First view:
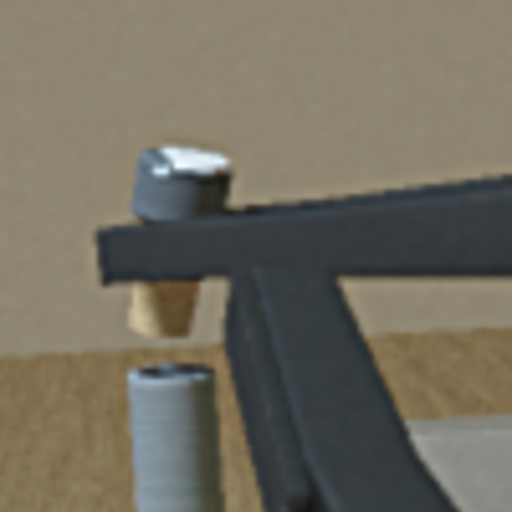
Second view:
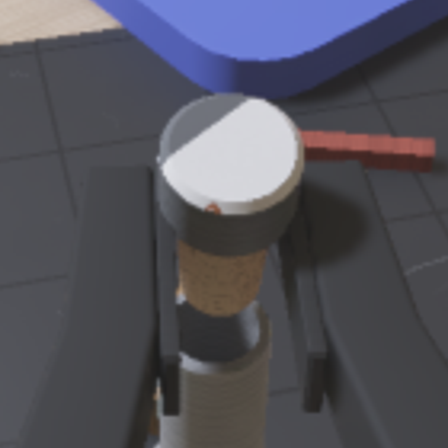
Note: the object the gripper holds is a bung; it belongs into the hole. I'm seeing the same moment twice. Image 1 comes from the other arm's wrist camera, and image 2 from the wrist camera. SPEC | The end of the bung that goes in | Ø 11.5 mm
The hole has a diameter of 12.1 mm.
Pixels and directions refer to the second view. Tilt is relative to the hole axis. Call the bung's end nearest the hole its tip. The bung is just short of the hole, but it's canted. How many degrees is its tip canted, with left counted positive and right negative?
+2°
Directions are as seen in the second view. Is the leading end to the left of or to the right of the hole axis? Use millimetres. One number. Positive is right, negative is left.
0.6
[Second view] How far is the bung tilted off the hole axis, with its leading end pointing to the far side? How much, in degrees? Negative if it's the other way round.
13
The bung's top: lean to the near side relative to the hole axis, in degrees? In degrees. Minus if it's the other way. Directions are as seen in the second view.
13
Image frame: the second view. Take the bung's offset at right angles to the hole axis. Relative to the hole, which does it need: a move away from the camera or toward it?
toward
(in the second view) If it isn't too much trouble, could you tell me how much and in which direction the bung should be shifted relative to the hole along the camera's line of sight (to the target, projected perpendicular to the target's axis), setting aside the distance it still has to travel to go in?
2.2 mm toward the camera
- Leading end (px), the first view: (160, 329)
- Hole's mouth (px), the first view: (171, 371)
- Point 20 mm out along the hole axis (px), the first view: (164, 255)
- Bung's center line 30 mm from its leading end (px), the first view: (186, 159)
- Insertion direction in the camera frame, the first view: [0.08, 0.99, 0.09]
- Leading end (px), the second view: (219, 279)
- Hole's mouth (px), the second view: (214, 327)
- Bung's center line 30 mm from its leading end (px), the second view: (232, 149)
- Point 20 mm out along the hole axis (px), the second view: (216, 221)
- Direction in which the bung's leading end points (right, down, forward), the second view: [0.00, 0.57, 0.82]
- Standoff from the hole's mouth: 7.0 mm
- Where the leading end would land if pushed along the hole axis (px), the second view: (218, 314)
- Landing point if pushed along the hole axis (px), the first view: (162, 369)
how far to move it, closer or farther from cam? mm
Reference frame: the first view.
closer, 1.7 mm
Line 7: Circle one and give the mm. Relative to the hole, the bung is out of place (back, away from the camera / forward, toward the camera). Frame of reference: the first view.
Back, away from the camera, 1.7 mm
